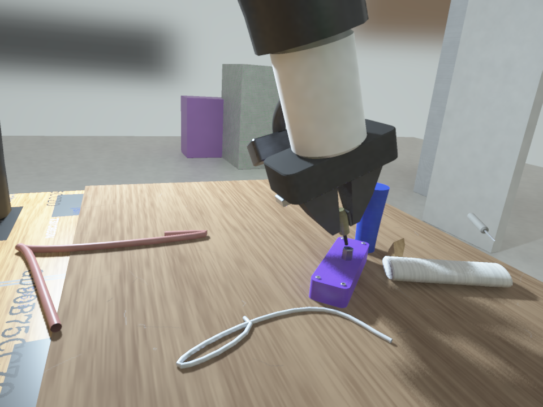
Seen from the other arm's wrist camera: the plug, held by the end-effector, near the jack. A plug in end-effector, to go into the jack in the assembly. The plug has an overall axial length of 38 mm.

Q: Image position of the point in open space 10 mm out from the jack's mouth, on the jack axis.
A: (349, 237)

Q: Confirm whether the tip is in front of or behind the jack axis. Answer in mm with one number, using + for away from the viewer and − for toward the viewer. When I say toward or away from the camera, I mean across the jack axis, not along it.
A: +2

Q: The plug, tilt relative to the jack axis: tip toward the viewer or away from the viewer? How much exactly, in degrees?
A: away, 15°

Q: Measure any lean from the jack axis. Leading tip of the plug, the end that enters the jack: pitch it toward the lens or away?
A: Toward the lens

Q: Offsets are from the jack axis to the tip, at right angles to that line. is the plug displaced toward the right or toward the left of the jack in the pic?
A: toward the left

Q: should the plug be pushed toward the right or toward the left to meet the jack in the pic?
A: toward the right

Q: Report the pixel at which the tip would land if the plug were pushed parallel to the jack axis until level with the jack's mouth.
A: (346, 246)

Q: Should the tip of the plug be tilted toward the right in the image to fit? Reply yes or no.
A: no

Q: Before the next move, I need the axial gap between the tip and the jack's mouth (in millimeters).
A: 2 mm

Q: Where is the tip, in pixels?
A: (346, 244)

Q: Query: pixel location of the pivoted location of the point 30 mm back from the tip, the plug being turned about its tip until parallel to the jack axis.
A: (351, 213)

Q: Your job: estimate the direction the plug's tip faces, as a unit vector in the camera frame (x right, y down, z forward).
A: [0.24, 0.85, 0.48]

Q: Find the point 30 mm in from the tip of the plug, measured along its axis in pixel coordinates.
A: (341, 217)

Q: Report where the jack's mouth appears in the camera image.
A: (348, 248)

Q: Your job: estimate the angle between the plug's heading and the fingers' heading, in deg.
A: 0°
